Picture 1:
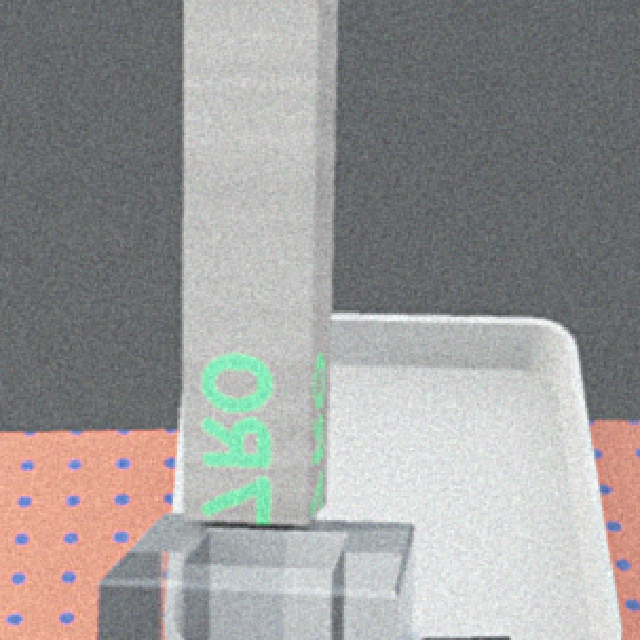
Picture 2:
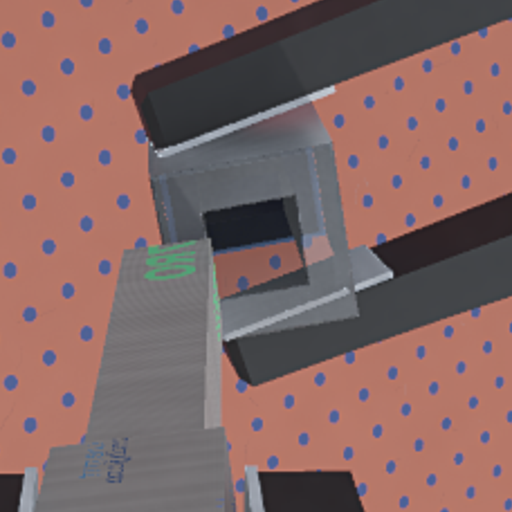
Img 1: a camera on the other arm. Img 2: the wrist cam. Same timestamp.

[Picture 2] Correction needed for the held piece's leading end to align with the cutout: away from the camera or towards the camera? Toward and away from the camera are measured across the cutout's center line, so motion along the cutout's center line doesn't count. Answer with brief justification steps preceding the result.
Picture 2: tip at [173, 285], cutout at [255, 248]
Picture 1: tip at [257, 511], cutout at [267, 548]
Let g be the gap along the axis, d the offset away from picture 2's camera, and s the offset to the right in picture 2
s ≈ -9.9 mm
In picture 2 it looks 1.7 mm out along the axis: 0.29 g + 0.95 d + 0.09 s = 1.7
In picture 1 it looks 2.9 mm out along the axis: 0.97 g + 0.04 d - 0.24 s = 2.9
Solving: g = 0.4 mm, d = 2.6 mm
Answer: Towards

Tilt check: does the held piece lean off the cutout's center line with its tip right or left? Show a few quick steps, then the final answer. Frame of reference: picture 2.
Tip at [173, 285]
50 mm back along its center line: [154, 472]
If it were straight, that would be at [186, 467]
The difference has a component of 32.3 px left
At about 11.84 px/mm, that's 32.3 / 11.84 = 2.7 mm
Its tail end leans asin(2.7 / 50) = 3° that way, so its tip points right
Answer: Right

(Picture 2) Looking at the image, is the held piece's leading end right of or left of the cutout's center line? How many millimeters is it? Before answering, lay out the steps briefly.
Tip at [173, 285], cutout at [255, 248]
Gap along the axis ≈ 0.4 mm
Pushed straight in, it lands at [172, 284]
Its miss has a component of 87.3 px left
Scale that way ≈ 8.84 px/mm
Offset = 87.3 / 8.84 = 9.9 mm
Answer: Left, 9.9 mm
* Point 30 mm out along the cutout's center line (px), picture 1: [269, 125]
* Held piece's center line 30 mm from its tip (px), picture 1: [261, 124]
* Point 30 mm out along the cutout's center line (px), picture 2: [278, 338]
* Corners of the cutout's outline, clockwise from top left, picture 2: [201, 212], [294, 195], [309, 284], [217, 300]
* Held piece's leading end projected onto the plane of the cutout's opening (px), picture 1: [257, 516]
